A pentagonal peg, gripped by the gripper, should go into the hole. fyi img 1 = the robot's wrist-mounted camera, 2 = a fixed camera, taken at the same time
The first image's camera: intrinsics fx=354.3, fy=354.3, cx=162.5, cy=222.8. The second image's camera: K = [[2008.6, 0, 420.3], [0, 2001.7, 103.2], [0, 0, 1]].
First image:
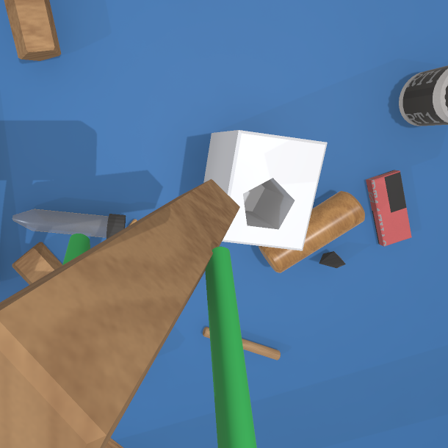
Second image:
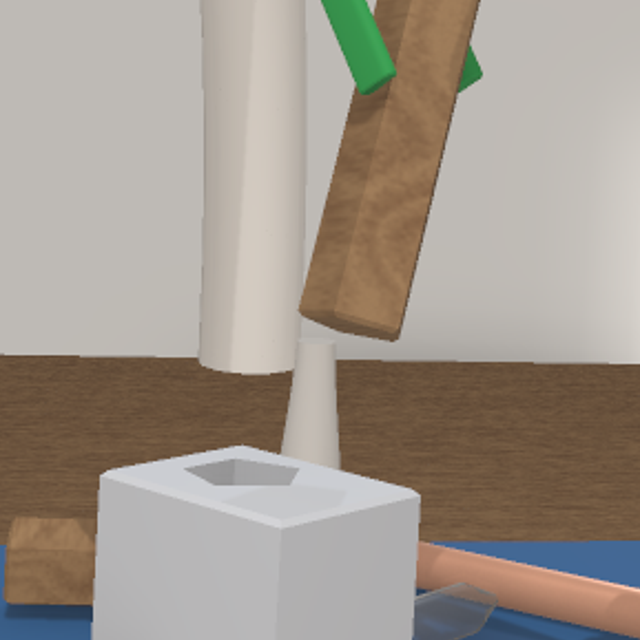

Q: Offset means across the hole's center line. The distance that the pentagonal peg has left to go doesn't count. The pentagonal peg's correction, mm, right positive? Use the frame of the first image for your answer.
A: 35.1 mm

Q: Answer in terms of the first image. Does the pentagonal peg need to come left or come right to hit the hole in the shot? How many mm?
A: Right, 35.1 mm

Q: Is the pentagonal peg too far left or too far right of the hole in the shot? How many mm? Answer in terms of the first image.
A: Left, 35.1 mm

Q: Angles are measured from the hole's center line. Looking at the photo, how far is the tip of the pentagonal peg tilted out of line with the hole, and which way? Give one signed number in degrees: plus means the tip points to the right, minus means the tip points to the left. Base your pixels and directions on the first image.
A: 20.4°

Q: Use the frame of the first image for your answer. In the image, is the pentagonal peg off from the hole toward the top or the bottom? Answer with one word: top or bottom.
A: top

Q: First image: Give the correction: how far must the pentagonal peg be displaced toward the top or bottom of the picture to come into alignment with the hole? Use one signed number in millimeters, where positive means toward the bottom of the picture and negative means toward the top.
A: +3.4 mm
